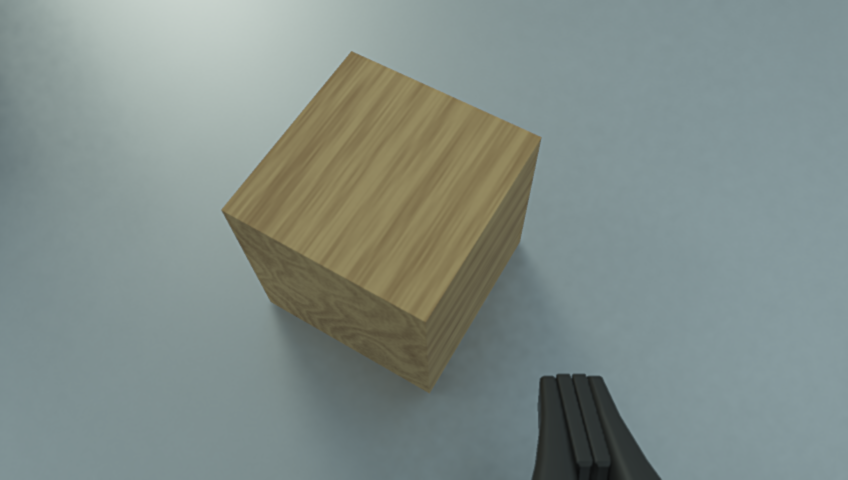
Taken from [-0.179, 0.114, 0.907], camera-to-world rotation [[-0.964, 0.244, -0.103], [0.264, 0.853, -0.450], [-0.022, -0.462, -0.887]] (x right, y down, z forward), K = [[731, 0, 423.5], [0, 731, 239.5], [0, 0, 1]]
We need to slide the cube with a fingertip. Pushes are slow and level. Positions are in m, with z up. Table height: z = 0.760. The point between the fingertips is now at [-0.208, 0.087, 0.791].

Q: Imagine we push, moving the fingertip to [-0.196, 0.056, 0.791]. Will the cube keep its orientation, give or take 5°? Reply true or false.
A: true
